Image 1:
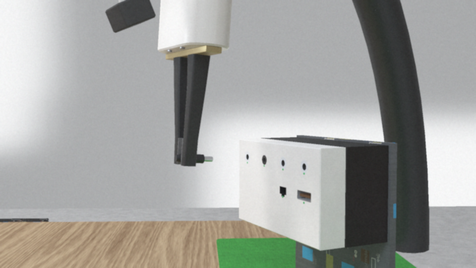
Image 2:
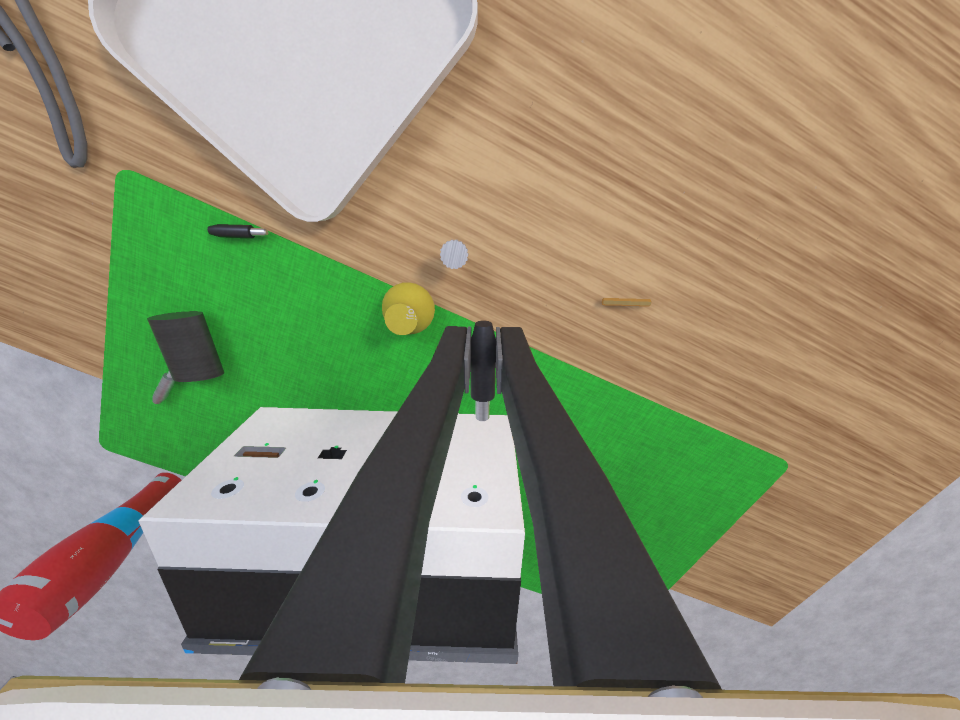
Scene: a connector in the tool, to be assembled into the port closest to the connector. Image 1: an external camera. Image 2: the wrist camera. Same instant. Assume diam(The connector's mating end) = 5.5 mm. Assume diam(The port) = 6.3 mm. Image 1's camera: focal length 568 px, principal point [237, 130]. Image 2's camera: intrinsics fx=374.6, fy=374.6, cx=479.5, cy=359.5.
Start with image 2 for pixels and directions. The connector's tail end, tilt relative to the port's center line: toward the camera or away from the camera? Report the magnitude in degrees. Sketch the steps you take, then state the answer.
If it were straight, the connector would be seen about 58° from end-on
It's seen about 54° from end-on
Its tail end leans 58 - 54 = 4° toward the camera, so its leading end points away from the camera
Answer: Toward, 4°

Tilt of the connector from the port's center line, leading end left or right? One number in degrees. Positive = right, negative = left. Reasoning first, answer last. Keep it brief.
Leading end at [482, 418]
30 mm back along its center line: [483, 350]
If it were straight, that would be at [485, 348]
The difference has a component of 1.8 px left
At about 2.75 px/mm, that's 1.8 / 2.75 = 0.7 mm
Its tail end leans asin(0.7 / 30) = 1° that way, so its leading end points right
Answer: 1
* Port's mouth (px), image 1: [247, 156]
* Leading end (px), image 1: [212, 159]
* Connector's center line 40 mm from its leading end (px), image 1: [176, 158]
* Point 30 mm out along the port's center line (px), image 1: [221, 158]
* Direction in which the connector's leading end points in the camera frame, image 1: [0.88, 0.05, 0.47]
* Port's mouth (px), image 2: [474, 496]
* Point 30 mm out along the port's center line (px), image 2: [476, 439]
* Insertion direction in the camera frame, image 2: [-0.03, 0.92, 0.40]
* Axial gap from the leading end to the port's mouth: 39.3 mm
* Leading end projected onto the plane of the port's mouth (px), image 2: [479, 495]
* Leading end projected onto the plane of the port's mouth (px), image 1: [246, 157]

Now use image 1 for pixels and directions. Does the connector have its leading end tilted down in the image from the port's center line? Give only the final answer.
Yes
